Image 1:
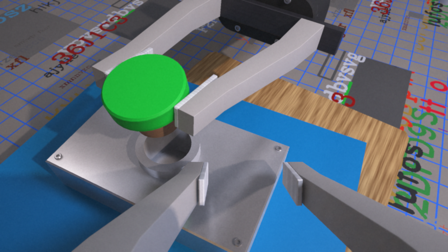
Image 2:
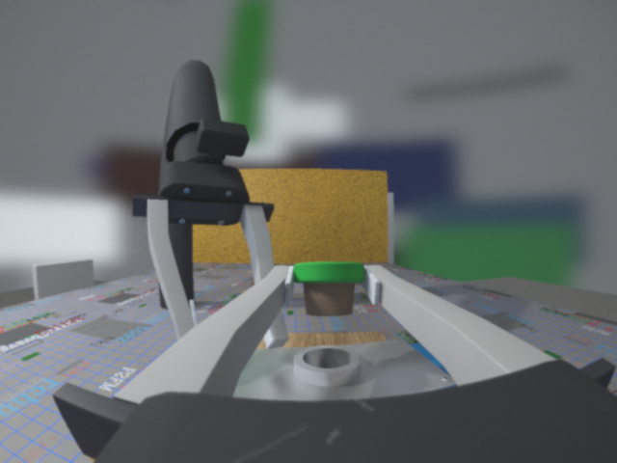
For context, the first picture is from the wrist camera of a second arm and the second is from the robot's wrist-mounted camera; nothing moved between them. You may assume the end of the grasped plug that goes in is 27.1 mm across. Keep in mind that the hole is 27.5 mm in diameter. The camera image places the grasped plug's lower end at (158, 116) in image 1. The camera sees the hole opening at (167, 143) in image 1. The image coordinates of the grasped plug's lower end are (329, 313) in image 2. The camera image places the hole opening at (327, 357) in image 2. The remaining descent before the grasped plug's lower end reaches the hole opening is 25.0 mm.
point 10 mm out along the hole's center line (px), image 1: (165, 133)
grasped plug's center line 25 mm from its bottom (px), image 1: (144, 86)
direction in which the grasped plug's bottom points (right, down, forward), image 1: [0.07, 0.52, 0.85]
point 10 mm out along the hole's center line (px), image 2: (328, 340)
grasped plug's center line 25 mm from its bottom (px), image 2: (328, 267)
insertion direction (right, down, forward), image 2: [0.00, 1.00, -0.02]
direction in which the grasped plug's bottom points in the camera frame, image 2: [0.00, 0.98, -0.19]
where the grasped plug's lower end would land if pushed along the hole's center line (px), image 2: (328, 356)
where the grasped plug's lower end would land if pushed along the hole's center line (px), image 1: (165, 145)
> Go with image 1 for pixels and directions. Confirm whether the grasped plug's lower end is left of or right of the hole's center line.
left
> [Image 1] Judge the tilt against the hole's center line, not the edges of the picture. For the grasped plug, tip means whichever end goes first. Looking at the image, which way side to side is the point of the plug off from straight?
Right
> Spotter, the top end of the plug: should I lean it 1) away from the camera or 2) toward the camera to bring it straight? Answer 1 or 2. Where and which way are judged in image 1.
1
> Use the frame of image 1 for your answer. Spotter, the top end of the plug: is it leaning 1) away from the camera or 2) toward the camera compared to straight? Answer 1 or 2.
2
